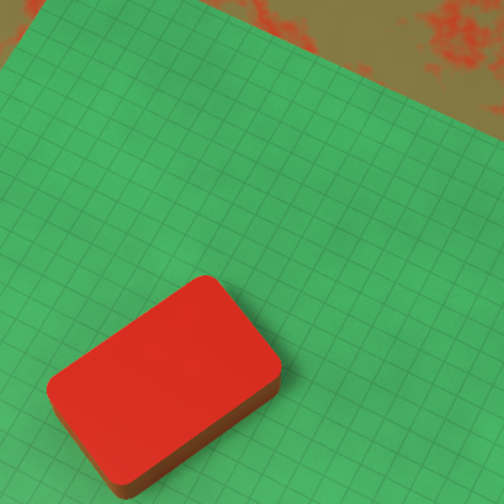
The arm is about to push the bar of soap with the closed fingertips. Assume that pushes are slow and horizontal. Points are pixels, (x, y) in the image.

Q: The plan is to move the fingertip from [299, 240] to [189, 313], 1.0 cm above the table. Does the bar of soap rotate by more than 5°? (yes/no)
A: yes
